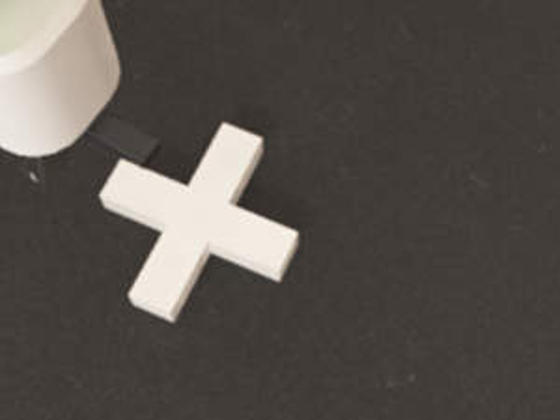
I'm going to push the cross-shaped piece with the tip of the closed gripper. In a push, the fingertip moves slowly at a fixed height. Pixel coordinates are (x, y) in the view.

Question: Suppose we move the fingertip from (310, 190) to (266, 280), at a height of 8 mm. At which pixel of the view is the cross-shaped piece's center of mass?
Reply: (199, 219)

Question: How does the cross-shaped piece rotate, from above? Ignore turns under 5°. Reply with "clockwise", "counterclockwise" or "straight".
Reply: clockwise
